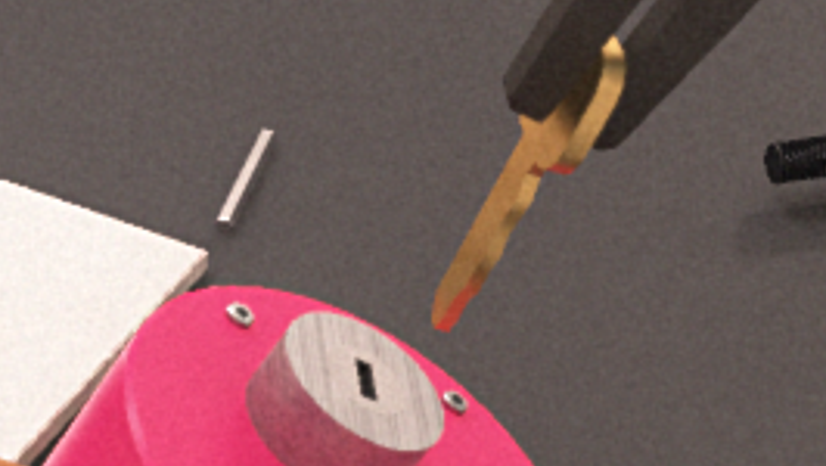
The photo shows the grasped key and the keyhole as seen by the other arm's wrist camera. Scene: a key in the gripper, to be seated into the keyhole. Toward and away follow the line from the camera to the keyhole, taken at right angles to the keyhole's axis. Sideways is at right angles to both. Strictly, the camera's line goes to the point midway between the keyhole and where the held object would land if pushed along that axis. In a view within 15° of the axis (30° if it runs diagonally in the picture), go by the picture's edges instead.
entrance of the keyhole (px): (366, 379)
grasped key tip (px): (439, 325)
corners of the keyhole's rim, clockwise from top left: (354, 357), (370, 364), (377, 402), (361, 396)
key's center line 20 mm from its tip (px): (499, 218)
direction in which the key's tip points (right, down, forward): [-0.37, 0.73, 0.58]
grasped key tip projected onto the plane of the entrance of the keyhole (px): (386, 391)
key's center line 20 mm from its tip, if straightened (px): (517, 228)
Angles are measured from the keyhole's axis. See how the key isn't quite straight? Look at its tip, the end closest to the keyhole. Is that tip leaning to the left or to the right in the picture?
Right
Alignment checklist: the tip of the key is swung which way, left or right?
right
